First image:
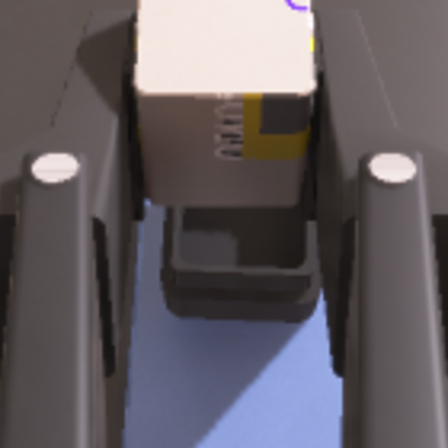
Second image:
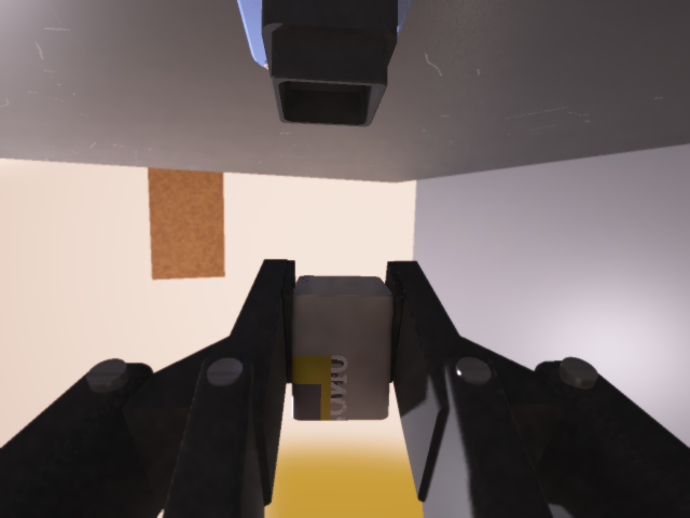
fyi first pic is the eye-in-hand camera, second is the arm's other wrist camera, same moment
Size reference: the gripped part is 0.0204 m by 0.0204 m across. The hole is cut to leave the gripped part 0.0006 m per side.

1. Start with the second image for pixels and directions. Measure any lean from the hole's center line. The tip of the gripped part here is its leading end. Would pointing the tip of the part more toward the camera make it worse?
Yes
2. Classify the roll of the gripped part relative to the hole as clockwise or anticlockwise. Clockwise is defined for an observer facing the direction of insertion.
Anticlockwise
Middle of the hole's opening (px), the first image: (244, 203)
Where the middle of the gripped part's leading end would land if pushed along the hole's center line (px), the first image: (223, 229)
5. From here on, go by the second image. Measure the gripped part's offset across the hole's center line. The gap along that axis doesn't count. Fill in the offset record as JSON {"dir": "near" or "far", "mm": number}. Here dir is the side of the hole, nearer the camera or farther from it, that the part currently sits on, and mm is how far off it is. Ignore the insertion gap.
{"dir": "near", "mm": 4}
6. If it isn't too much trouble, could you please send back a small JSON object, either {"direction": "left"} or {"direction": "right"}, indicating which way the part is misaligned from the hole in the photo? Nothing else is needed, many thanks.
{"direction": "right"}
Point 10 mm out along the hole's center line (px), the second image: (326, 147)
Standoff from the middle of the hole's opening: 42 mm
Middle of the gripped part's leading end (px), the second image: (341, 284)
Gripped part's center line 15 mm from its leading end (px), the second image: (339, 348)
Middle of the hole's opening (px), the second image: (327, 105)
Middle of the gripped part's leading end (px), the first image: (223, 139)
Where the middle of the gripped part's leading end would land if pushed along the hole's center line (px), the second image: (343, 97)
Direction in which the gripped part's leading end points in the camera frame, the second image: [0.02, -0.99, -0.14]
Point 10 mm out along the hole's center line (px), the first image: (245, 184)
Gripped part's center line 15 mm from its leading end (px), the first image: (224, 77)
